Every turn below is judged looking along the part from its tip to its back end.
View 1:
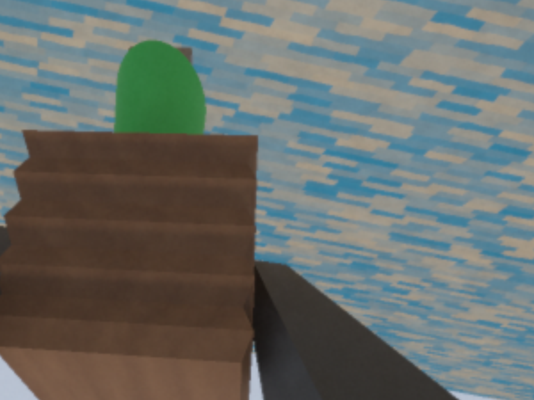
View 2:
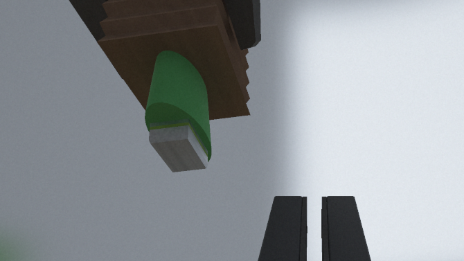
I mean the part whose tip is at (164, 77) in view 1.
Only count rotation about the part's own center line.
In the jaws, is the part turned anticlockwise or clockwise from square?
Clockwise
